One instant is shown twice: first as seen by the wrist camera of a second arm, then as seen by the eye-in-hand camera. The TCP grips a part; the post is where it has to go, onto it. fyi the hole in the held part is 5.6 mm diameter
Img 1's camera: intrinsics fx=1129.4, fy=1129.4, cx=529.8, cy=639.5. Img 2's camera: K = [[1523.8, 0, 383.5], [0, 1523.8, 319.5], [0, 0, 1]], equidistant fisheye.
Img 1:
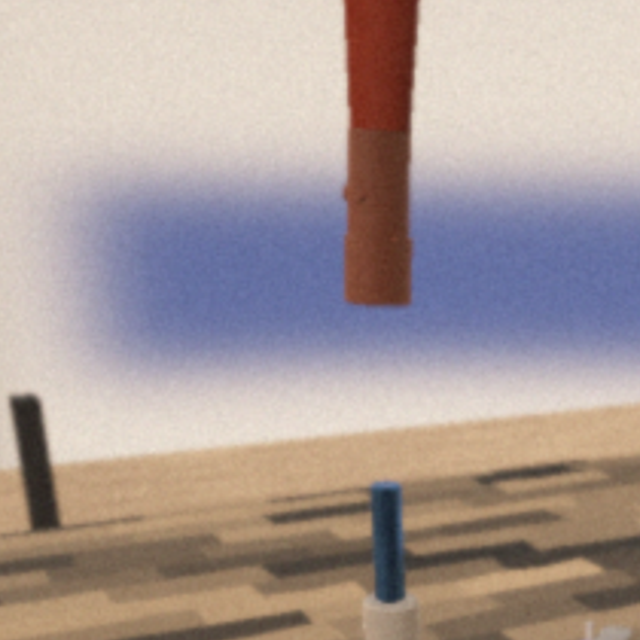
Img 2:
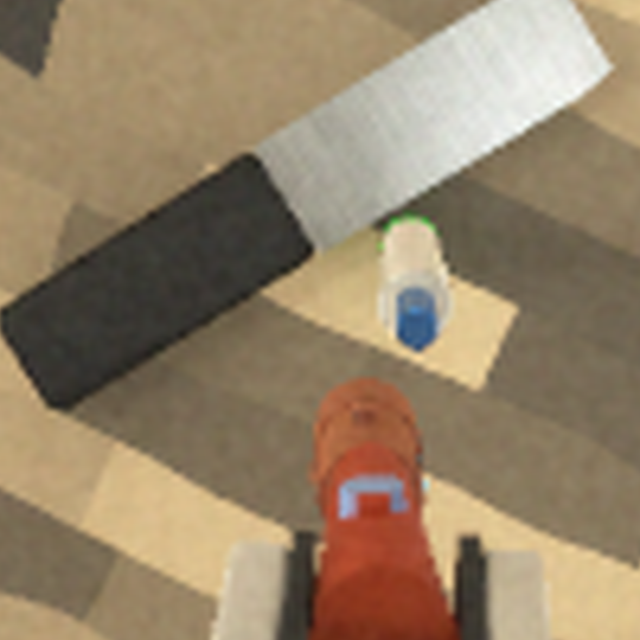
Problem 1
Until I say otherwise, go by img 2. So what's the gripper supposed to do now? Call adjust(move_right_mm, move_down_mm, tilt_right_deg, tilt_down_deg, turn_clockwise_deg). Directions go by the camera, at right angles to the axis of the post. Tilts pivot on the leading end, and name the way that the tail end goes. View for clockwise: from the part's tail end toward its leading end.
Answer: adjust(5.4, -5.1, -2, -2, 0)
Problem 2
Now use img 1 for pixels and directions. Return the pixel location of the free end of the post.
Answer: x=385, y=484
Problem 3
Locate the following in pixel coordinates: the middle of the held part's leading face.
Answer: x=377, y=303
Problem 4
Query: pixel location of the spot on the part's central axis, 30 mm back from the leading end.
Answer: x=380, y=79
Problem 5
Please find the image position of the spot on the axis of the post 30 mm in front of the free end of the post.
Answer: x=377, y=294
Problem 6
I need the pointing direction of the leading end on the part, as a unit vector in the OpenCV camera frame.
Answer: [-0.06, 0.93, 0.37]
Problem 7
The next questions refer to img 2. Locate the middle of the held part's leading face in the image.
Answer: x=365, y=426
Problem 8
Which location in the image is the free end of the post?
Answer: x=417, y=329
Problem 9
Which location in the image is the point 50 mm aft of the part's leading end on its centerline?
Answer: x=381, y=617
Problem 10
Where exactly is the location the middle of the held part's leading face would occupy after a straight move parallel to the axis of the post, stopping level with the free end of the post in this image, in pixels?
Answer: x=370, y=372
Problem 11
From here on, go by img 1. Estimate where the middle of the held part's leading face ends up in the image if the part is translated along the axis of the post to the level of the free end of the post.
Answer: x=386, y=495
